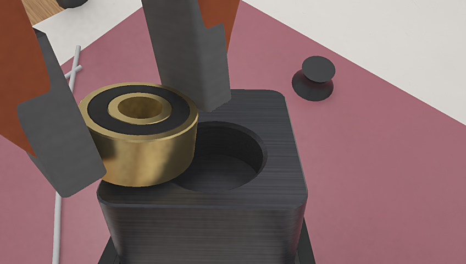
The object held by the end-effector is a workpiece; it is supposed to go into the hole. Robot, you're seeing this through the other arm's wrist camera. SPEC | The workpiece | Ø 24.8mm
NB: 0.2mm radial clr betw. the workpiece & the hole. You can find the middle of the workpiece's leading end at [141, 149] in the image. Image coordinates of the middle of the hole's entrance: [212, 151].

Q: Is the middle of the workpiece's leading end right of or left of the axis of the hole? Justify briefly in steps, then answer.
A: Leading end at [141, 149], hole at [212, 151]
Gap along the axis ≈ 2.7 mm
Pushed straight in, it lands at [142, 158]
Its miss has a component of 69.5 px left
Scale that way ≈ 4.17 px/mm
Offset = 69.5 / 4.17 = 16.7 mm
=> Left
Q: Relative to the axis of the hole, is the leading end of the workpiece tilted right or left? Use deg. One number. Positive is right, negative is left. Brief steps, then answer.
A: Leading end at [141, 149]
10 mm back along its center line: [140, 112]
If it were straight, that would be at [133, 113]
The difference has a component of 7.5 px right
At about 4.78 px/mm, that's 7.5 / 4.78 = 1.6 mm
Its back end leans asin(1.6 / 10) = 9° that way, so its leading end points left
=> -9
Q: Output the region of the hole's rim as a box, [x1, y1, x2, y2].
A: [160, 123, 263, 188]
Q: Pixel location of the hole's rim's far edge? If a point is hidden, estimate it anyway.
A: [204, 123]
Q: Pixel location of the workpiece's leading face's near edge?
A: [140, 186]
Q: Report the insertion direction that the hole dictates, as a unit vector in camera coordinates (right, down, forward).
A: [0.00, 0.81, 0.58]
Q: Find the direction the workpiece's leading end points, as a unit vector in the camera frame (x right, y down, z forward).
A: [-0.16, 0.82, 0.55]
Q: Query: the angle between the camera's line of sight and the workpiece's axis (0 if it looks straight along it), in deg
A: 52 deg
